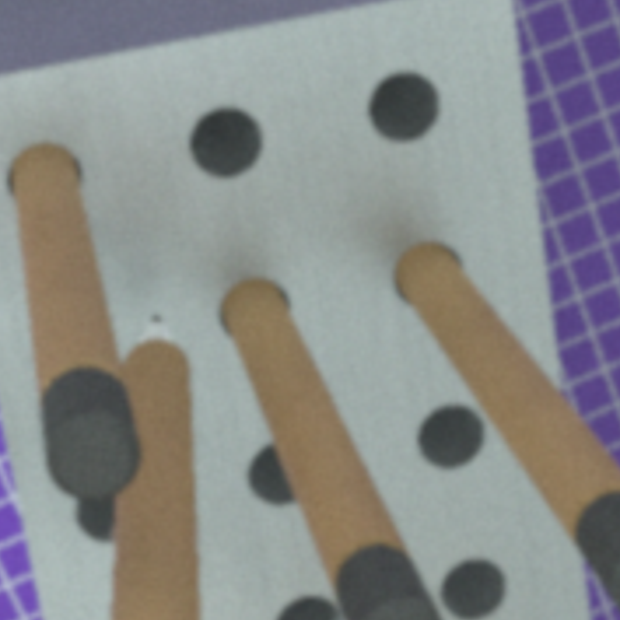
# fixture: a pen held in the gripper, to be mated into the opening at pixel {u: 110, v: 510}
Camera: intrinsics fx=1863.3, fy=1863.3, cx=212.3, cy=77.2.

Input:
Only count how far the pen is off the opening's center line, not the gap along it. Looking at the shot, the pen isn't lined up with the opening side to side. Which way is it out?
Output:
Right

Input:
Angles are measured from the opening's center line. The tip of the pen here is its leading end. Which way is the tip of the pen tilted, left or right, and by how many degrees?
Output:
Right, 6.2 degrees

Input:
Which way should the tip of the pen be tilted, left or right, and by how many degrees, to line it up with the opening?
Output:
Left, 6.2 degrees

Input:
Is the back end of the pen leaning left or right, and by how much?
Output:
Left, 6.2°

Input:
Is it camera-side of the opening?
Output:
Yes.

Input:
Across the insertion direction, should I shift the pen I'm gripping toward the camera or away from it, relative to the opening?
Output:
I should shift it away from the camera.
